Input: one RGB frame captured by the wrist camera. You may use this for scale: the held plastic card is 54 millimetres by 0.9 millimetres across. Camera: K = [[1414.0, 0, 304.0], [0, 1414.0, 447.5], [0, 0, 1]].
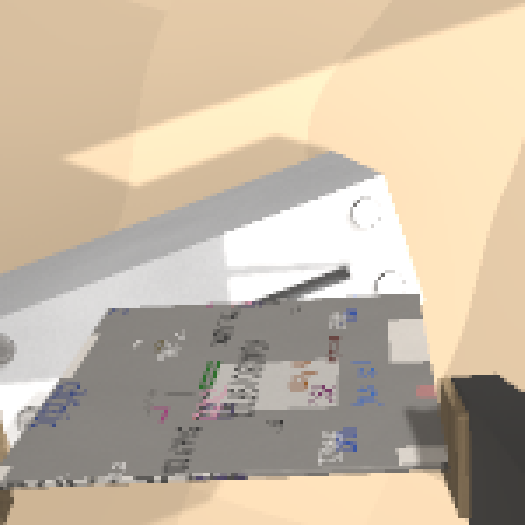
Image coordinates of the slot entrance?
(212, 323)
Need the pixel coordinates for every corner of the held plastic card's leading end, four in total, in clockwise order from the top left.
(116, 307), (410, 293), (411, 298), (117, 313)
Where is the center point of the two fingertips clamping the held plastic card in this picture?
(224, 440)
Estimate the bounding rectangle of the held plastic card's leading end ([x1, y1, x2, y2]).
[116, 293, 411, 313]
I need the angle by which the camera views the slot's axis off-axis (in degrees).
12.2°
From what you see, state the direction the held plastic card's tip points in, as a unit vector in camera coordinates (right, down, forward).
[0.04, -0.33, 0.94]
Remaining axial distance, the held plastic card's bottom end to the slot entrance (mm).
Can't tell exactly when looking along the axis: about 12 to 40 mm. A look from the side would help.
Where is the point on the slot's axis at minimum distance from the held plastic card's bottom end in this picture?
(223, 349)
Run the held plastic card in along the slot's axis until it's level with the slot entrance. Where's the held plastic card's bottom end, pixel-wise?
(248, 281)
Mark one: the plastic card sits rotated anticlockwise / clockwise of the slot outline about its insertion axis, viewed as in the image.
clockwise
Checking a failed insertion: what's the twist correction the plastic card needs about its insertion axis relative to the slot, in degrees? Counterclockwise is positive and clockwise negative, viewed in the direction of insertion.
15.7°
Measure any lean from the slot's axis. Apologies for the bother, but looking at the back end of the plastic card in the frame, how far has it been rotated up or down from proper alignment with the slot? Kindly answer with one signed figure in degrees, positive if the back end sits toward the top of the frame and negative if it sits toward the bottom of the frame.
-3.1°
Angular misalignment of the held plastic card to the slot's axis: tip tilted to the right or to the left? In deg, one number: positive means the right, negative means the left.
10.6
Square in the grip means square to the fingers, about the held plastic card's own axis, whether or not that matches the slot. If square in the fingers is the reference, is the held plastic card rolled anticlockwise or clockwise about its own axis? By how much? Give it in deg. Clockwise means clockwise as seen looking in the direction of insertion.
0.0°
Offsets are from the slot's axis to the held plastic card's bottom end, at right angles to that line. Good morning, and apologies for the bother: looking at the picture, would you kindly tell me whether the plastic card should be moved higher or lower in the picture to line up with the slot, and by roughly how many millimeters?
Lower, by 8.0 mm
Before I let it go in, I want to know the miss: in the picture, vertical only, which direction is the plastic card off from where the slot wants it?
Up
